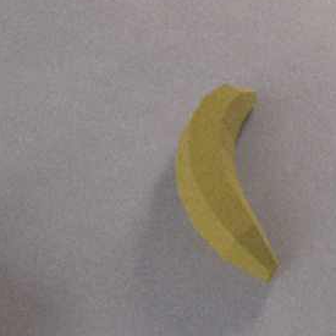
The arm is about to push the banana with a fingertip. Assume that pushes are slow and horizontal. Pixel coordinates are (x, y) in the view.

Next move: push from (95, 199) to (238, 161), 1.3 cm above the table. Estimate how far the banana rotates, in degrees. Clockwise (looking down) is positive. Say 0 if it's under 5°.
-29
